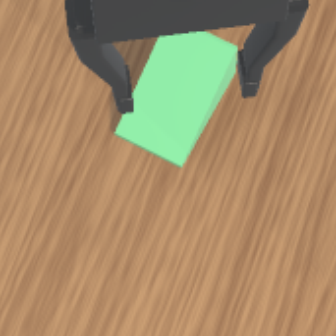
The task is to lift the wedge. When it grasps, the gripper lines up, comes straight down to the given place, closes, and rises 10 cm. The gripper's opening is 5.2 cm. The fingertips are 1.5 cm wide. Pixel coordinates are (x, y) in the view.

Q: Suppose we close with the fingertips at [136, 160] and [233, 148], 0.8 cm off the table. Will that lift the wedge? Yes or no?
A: No
